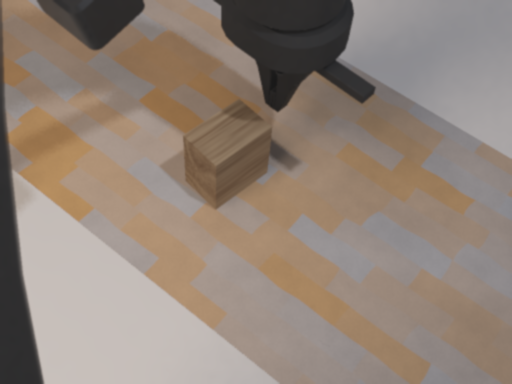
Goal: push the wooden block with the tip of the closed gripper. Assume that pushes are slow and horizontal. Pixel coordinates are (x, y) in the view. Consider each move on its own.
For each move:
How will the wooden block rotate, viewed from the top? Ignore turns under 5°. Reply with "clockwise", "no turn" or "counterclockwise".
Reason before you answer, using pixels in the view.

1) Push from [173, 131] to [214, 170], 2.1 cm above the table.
Center of mass: [227, 154]
Looking along the push, its line passes 1.2 cm right of the center of mass.
Pushing on the right turns it counterclockwise.
Answer: counterclockwise

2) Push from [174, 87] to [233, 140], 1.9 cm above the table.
Center of mass: [227, 154]
Looking along the push, its line passes 1.2 cm left of the center of mass.
Pushing on the left turns it clockwise.
Answer: clockwise

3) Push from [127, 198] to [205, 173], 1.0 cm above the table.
Center of mass: [227, 154]
The line of the push goes through the center of mass.
That leaves almost no lever to turn it.
Answer: no turn

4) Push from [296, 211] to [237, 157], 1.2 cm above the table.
Center of mass: [227, 154]
Looking along the push, its line passes 0.8 cm right of the center of mass.
Pushing on the right turns it counterclockwise.
Answer: counterclockwise
